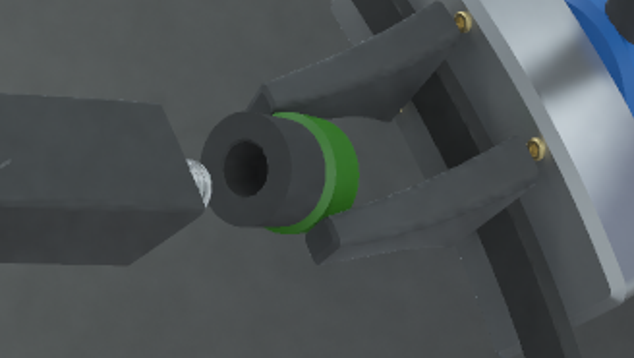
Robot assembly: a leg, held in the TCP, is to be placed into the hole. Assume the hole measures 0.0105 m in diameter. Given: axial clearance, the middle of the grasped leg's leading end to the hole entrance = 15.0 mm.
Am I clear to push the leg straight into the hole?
No. Move the leg 0.4 cm toward the top of the picture and 0.1 cm nearer to the camera. Then slide it straight in.

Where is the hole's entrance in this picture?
[243, 169]

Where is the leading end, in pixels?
[191, 188]

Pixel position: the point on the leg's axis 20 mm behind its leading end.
[115, 184]

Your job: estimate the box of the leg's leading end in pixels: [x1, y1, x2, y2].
[172, 160, 212, 215]

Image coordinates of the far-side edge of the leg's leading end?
[171, 186]

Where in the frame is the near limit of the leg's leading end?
[212, 189]

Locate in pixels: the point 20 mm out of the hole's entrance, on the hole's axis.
[181, 164]

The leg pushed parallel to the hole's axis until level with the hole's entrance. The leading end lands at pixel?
[237, 190]

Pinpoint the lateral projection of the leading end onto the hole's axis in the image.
[198, 165]
